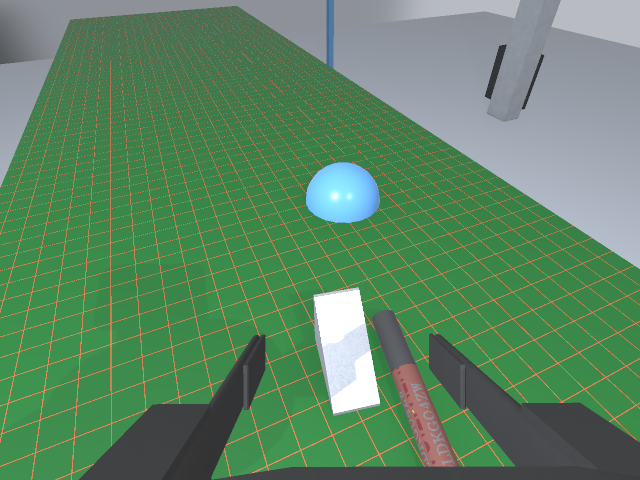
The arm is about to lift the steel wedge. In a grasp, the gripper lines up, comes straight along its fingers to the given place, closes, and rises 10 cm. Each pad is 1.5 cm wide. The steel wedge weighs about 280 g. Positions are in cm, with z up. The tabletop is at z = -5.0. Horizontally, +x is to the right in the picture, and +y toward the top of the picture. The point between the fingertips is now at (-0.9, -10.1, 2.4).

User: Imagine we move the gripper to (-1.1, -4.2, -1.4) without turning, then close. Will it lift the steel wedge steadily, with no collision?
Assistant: Yes.

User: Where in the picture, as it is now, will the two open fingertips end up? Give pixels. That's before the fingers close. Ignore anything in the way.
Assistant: (280, 300) and (392, 300)
